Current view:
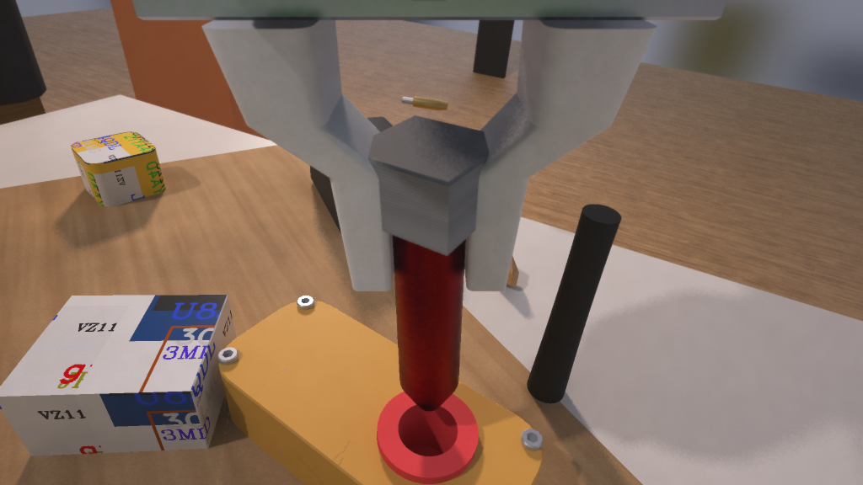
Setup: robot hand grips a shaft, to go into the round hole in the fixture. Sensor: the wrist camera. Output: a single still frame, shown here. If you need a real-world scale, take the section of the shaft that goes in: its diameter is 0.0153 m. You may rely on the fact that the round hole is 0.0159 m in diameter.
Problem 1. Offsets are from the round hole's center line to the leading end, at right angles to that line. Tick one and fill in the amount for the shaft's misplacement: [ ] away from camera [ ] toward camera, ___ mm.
Away from camera, 5.2 mm
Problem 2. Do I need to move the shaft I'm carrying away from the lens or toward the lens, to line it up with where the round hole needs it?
I need to move it toward the lens.
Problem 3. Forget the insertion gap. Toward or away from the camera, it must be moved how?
Toward the camera
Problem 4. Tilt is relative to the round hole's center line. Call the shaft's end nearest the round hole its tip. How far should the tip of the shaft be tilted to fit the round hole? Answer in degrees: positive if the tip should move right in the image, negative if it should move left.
-4°
